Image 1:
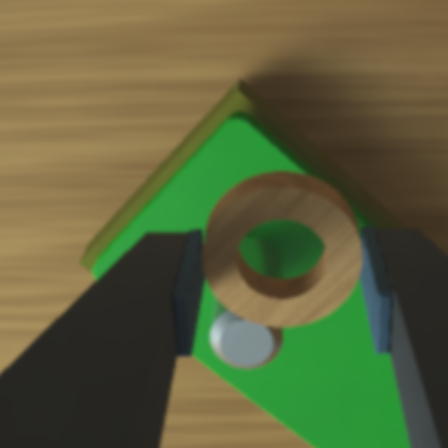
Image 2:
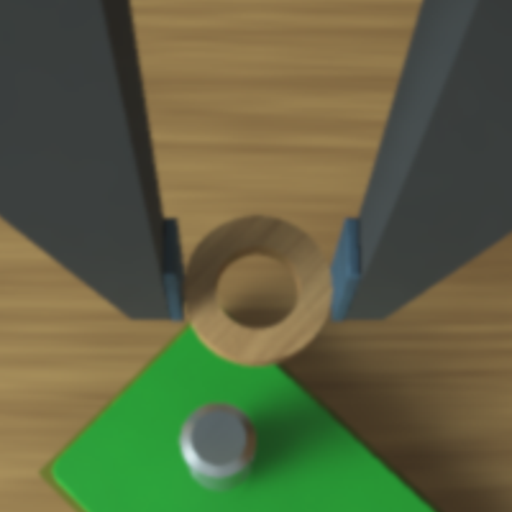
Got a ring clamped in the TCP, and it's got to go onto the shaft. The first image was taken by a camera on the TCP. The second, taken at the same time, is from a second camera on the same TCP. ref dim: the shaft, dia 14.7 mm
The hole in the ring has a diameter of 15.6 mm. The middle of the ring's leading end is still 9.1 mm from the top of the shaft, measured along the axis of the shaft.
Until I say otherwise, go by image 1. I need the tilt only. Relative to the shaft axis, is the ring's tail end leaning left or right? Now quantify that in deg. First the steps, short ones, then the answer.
Leading end at [282, 240]
10 mm back along its center line: [282, 268]
If it were straight, that would be at [282, 264]
The difference has a component of 0.0 px left
At about 5.98 px/mm, that's 0.0 / 5.98 = 0.0 mm
Its tail end leans asin(0.0 / 10) = 0° that way
Final answer: 0 degrees
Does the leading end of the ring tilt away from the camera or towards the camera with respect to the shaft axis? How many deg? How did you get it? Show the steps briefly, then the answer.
If it were straight, the ring would be seen about 24° from end-on
It's seen about 28° from end-on
Its tail end leans 28 - 24 = 4° away from the camera, so its leading end points towards the camera
Final answer: 4 degrees towards
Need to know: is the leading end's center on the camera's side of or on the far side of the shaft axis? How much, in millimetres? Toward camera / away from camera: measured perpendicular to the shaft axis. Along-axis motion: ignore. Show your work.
Leading end at [282, 240], shaft at [246, 343]
Gap along the axis ≈ 9.1 mm
Pushed straight on, it lands at [281, 221]
Its miss has a component of 122.6 px towards the camera
Scale that way ≈ 4.61 px/mm
Offset = 122.6 / 4.61 = 26.6 mm
Final answer: 26.6 mm to the camera's side
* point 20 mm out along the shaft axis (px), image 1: [242, 398]
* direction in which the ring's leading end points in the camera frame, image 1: [0.02, -0.44, 0.90]
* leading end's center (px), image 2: [257, 294]
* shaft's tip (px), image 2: [218, 438]
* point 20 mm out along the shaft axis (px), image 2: [216, 423]
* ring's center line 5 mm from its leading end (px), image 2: [257, 289]
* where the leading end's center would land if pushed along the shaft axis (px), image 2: [256, 307]
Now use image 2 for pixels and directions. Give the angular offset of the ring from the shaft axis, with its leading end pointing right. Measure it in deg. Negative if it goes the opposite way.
0
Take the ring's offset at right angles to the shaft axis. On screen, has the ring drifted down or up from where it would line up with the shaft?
Up
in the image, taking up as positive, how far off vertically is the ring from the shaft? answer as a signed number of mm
+26.2 mm
